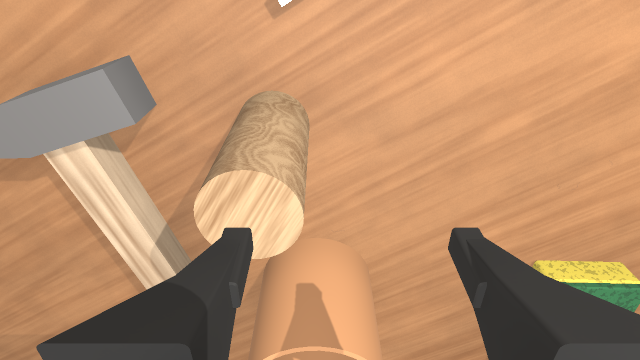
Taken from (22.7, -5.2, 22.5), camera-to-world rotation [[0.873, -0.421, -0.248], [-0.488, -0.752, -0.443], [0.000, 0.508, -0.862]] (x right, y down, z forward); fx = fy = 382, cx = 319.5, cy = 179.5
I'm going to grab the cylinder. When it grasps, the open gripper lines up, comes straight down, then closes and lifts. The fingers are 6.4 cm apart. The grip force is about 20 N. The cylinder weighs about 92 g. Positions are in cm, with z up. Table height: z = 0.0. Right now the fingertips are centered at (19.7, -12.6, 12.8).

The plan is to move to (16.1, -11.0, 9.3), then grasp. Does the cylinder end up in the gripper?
Yes

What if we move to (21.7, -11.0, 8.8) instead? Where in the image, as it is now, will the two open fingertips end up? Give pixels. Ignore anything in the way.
(288, 124) and (455, 124)

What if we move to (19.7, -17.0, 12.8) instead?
(318, 318) and (488, 318)

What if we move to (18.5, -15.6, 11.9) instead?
(274, 287) and (439, 287)

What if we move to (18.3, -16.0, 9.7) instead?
(280, 257) and (425, 257)

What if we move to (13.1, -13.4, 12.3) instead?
(125, 309) and (289, 309)

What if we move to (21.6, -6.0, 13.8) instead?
(145, 24) and (444, 24)

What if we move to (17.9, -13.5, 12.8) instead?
(225, 274) and (410, 274)
